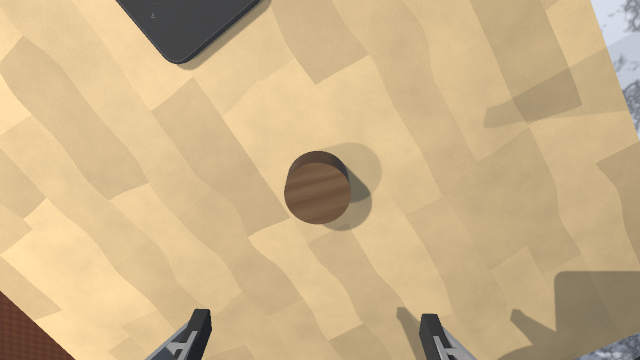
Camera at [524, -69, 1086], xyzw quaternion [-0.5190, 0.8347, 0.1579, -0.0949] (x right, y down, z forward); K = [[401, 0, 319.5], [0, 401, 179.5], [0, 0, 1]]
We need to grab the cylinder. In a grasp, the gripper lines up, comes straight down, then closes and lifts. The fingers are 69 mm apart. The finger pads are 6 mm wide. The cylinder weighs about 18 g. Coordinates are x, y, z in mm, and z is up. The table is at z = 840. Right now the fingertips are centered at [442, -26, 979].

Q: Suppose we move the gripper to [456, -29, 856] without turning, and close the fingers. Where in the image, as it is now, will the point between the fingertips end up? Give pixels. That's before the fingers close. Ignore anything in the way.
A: [312, 163]

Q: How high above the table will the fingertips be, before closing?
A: 16 mm

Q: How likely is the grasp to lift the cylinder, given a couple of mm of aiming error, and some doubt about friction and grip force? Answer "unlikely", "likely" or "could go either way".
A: could go either way

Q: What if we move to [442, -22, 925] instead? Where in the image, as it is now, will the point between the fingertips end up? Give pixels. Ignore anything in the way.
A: [309, 243]

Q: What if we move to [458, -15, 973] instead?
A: [266, 285]

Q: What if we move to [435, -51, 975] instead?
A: [390, 302]

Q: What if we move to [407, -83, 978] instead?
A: [511, 334]

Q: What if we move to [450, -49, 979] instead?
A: [370, 277]

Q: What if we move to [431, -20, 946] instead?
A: [314, 290]

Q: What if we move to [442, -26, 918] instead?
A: [317, 231]
